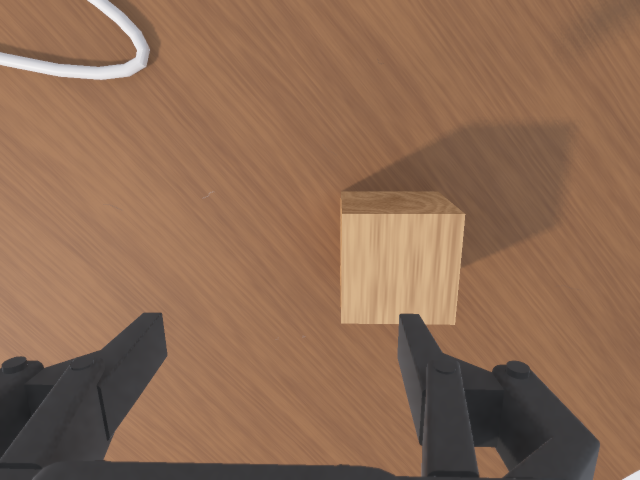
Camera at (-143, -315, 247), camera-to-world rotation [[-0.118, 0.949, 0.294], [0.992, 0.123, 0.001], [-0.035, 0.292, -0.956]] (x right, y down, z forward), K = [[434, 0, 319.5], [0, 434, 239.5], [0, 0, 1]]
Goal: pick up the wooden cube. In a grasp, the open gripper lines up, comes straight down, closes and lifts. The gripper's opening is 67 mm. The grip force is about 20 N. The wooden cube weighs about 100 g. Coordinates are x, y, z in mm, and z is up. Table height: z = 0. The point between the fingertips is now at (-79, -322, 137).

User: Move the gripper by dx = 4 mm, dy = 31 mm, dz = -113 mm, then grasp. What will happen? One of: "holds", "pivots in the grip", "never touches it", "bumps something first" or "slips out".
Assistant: bumps something first
